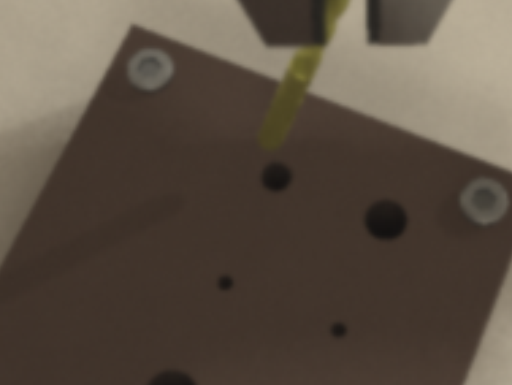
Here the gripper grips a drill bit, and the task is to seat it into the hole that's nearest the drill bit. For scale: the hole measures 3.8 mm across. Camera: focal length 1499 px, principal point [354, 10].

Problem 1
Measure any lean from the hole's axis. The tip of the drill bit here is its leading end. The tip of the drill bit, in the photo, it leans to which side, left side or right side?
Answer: left
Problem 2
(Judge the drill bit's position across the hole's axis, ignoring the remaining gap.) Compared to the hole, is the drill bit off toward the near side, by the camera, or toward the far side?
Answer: Toward the far side, 2.4 mm.
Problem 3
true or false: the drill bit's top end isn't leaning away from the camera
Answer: true
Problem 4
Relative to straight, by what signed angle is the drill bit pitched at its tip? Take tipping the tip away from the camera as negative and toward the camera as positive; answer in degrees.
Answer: -5°
